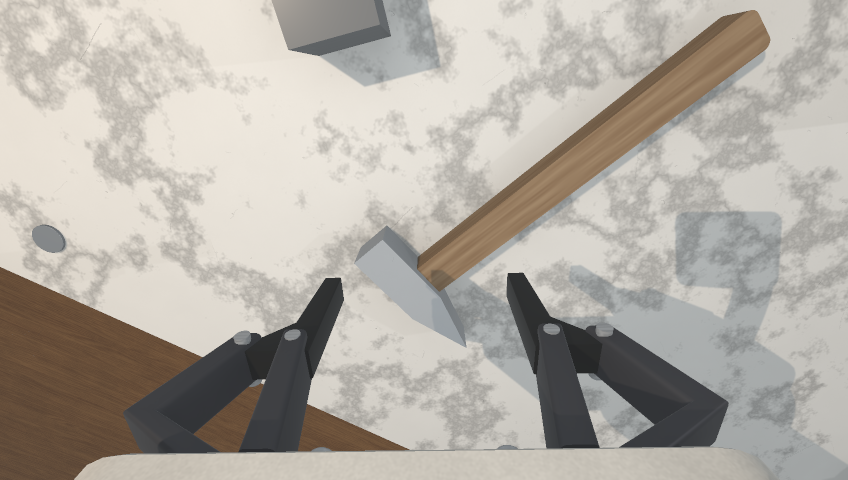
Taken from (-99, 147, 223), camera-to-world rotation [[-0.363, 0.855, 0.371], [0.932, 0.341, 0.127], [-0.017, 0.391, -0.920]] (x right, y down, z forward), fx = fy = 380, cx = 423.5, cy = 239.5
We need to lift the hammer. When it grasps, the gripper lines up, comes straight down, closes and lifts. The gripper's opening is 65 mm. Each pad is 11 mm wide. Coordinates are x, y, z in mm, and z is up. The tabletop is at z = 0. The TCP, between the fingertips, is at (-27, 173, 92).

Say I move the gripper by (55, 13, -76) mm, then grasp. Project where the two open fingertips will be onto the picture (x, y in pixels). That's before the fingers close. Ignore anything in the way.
(363, 304) and (465, 301)

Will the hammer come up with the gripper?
Yes.
